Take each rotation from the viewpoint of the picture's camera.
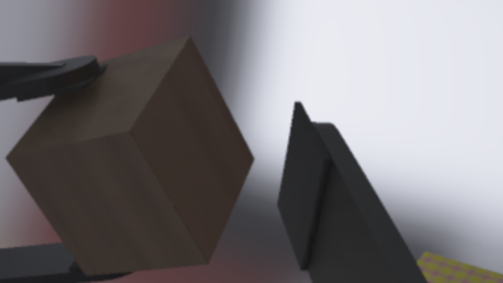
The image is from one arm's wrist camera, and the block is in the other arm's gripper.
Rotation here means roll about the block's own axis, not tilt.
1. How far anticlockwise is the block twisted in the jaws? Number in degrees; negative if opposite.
+16
